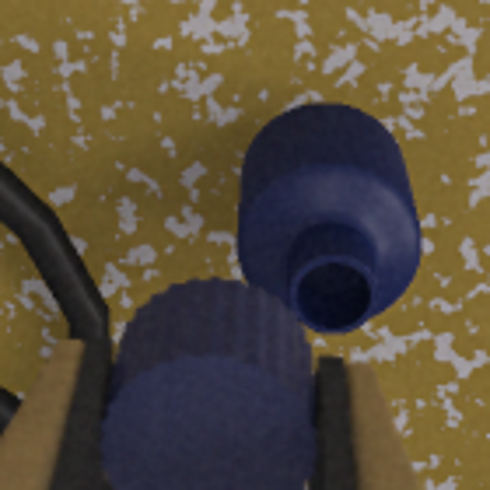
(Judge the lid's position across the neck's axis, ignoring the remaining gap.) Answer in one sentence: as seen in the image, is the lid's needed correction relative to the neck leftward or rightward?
Its needed correction is rightward.
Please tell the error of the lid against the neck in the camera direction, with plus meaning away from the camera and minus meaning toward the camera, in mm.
-12 mm
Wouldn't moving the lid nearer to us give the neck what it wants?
No
